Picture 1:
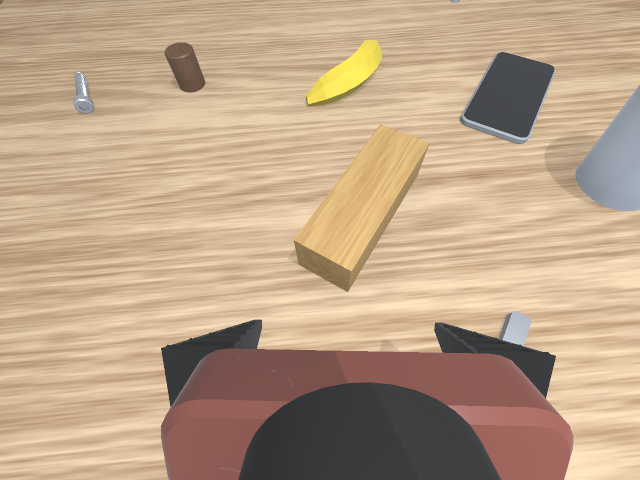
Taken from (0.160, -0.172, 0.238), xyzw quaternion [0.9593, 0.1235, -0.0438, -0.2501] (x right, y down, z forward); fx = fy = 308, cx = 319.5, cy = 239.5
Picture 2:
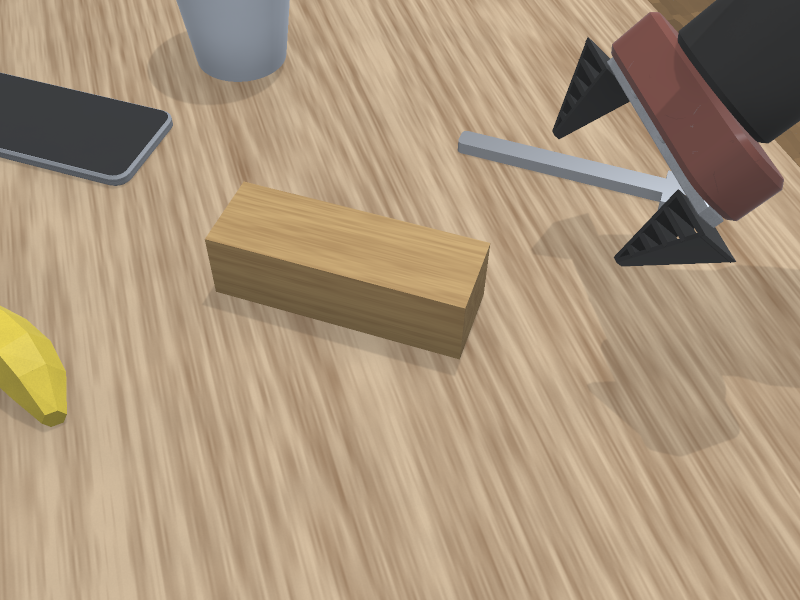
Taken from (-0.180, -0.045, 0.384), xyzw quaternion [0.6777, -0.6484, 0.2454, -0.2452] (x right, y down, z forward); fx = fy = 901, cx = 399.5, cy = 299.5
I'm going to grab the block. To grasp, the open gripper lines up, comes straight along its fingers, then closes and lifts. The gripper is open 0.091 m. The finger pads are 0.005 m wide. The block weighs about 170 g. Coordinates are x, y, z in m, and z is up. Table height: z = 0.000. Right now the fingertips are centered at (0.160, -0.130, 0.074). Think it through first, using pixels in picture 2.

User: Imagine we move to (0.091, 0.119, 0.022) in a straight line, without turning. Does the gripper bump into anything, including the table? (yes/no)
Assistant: Path of the gripper's tip: (584, 194) to (85, 346)
Height above the table: 0.074 m to 0.022 m
After 0.154 m, a finger hits the block at (285, 219).
Answer: yes
